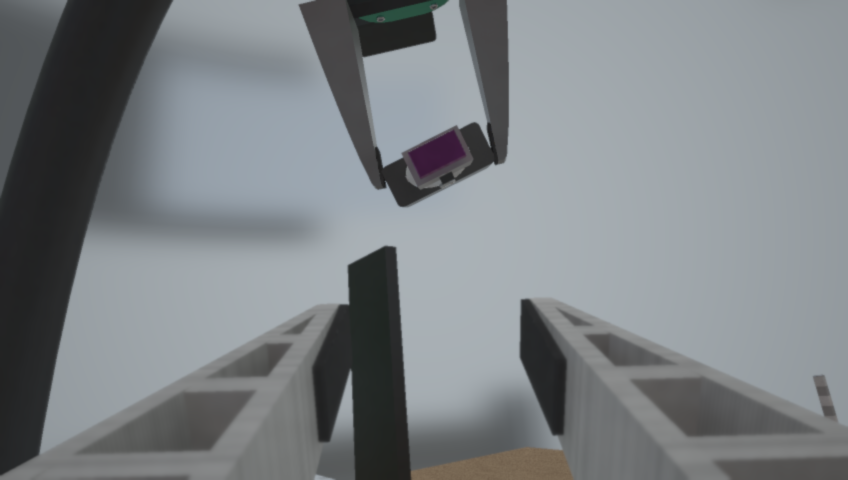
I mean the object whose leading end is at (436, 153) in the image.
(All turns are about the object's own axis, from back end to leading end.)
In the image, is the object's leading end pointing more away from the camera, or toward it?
toward

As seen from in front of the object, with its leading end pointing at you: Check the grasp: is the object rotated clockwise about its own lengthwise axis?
no

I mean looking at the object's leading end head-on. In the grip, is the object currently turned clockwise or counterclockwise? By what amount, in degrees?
15° counterclockwise
